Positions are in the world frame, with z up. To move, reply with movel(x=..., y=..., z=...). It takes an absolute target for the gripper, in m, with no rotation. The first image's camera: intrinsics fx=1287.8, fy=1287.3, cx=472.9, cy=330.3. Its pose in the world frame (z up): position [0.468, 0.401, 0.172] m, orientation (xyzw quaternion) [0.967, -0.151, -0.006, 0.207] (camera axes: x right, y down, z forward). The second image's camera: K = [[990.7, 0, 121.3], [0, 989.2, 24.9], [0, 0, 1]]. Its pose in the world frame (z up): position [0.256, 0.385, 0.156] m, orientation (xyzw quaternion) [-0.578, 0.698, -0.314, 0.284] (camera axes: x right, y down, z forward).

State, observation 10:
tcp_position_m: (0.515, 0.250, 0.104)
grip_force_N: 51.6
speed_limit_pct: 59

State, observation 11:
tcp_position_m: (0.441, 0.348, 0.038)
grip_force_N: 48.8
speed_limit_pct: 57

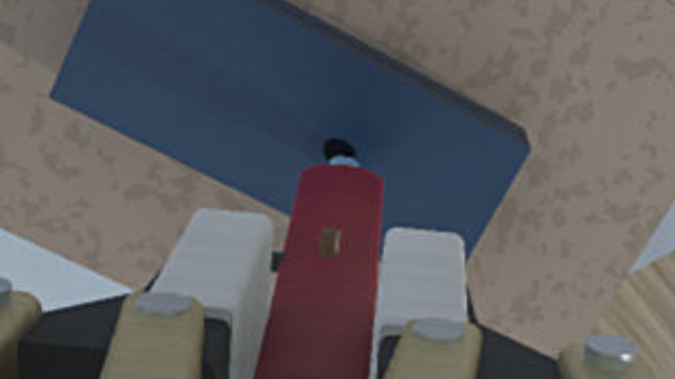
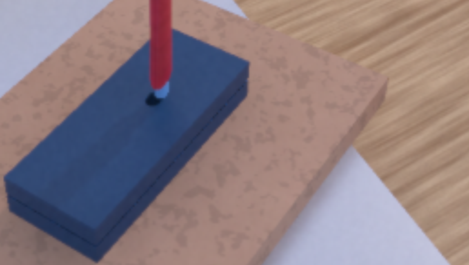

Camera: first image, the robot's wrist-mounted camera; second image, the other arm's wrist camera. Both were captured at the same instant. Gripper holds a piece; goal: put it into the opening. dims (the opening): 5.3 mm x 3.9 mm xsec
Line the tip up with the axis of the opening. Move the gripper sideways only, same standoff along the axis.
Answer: movel(x=0.441, y=0.350, z=0.038)
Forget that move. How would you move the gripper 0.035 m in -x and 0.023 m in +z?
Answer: movel(x=0.406, y=0.348, z=0.061)
